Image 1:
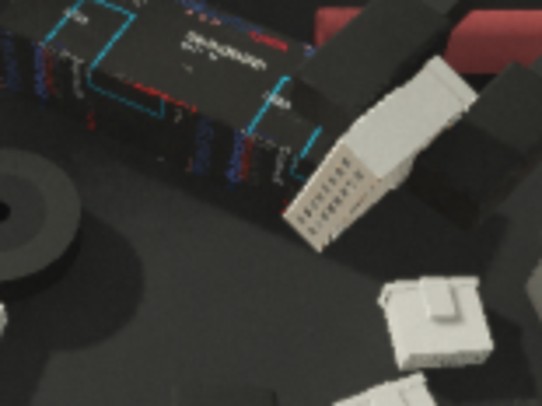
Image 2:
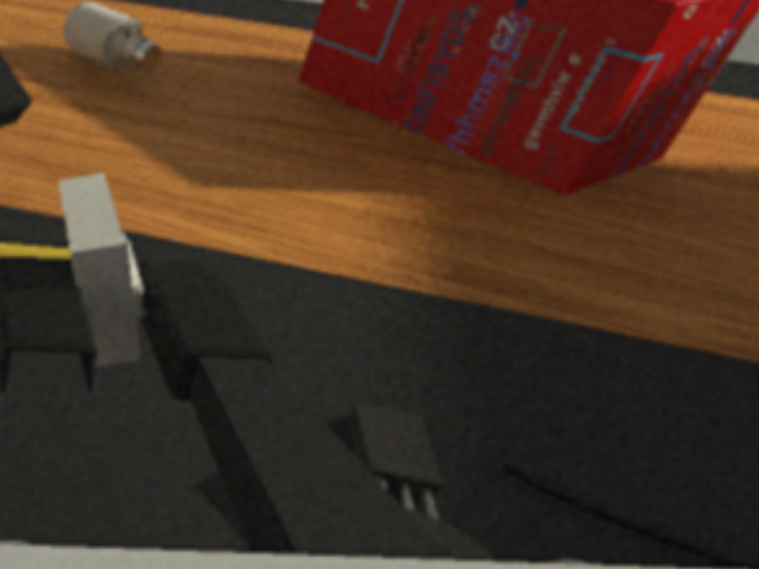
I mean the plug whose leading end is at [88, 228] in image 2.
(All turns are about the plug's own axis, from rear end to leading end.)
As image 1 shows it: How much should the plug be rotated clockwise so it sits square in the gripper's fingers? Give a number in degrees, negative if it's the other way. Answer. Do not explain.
-15
